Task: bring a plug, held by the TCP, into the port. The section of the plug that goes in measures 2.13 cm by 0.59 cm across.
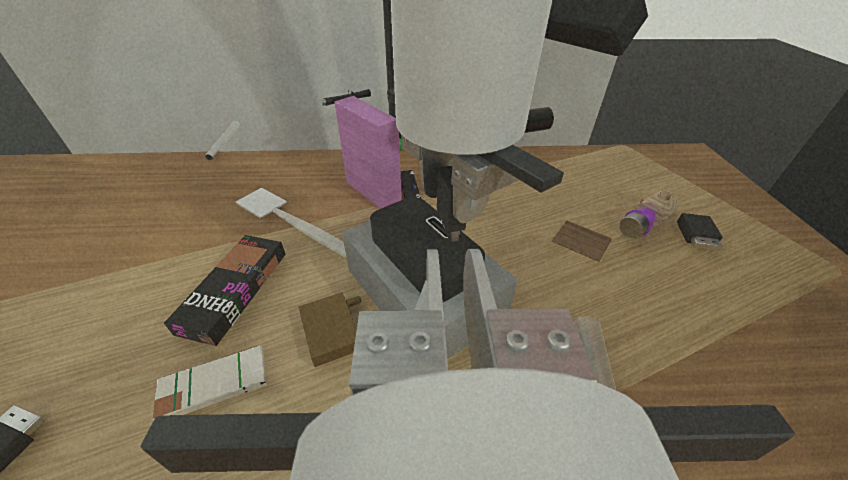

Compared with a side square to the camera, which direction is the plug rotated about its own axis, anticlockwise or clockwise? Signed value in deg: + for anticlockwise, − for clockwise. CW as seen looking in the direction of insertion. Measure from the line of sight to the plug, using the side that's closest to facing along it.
18.8
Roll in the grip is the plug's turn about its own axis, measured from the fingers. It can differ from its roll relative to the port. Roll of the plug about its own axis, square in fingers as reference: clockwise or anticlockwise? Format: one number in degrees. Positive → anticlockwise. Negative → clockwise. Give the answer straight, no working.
-22.9
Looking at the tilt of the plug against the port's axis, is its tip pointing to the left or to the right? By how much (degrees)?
0.0 degrees
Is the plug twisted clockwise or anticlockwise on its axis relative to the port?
clockwise
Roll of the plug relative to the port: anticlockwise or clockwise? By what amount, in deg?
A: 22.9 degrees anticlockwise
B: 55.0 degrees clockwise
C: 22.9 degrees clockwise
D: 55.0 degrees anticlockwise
C
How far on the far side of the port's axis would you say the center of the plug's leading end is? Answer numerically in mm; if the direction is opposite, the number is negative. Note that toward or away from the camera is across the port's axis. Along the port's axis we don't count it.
-15.5
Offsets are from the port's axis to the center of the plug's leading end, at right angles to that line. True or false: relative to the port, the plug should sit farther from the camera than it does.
True
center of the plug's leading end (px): (449, 230)
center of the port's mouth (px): (439, 227)
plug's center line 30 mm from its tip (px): (452, 189)
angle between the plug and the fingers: 0.0 degrees
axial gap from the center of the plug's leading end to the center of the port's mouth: 11.2 mm
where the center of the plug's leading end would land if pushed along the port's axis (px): (448, 243)
